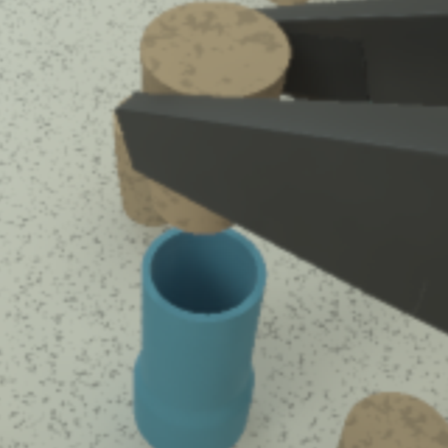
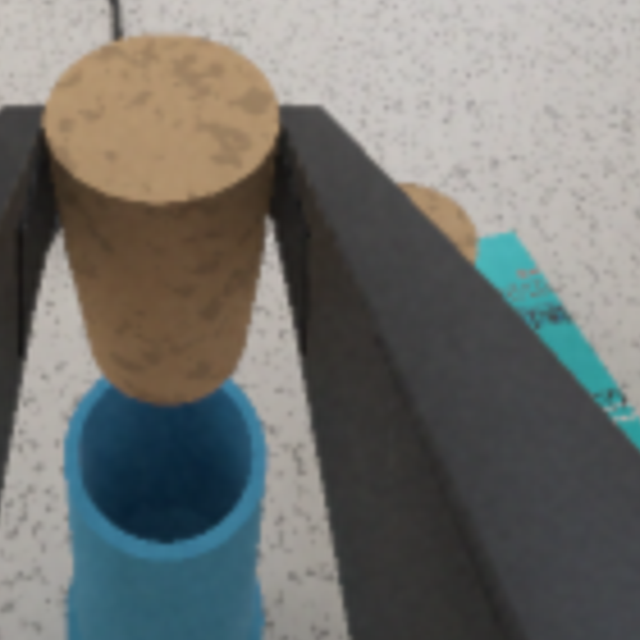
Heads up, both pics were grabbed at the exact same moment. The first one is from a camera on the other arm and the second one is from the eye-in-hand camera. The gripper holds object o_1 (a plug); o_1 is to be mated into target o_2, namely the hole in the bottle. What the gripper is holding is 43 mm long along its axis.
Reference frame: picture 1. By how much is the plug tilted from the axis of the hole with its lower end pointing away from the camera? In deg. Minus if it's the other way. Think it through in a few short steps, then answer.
Lower end at (201, 194)
30 mm back along its center line: (210, 98)
If it were straight, that would be at (209, 95)
The difference has a component of 2.8 px nearer to the camera
At about 3.22 px/mm, that's 2.8 / 3.22 = 0.9 mm
Its top leans asin(0.9 / 30) = 2° that way, so its lower end points further from the camera
Final answer: 2
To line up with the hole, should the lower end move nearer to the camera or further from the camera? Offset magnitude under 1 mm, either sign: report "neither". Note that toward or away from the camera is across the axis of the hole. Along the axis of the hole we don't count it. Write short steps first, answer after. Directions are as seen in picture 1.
Picture 1: lower end at (201, 194), hole at (203, 270)
Picture 2: lower end at (167, 326), hole at (165, 447)
Let g be the gap along the axis, d the offset away from picture 1's camera, and s the offset to the right in picture 1
s ≈ -2.2 mm
In picture 1 it looks 17.4 mm out along the axis: 0.62 g + 0.79 d + 0.01 s = 17.4
In picture 2 it looks 0.3 mm across the axis (right is positive): 0.81 d + 0.58 s = 0.3
Solving: g = 25.6 mm, d = 1.9 mm
Final answer: nearer
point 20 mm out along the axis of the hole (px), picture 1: (208, 218)
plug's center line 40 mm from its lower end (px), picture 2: (162, 129)
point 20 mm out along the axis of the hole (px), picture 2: (165, 369)
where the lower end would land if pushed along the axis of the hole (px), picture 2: (167, 429)
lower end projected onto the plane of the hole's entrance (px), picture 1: (195, 263)
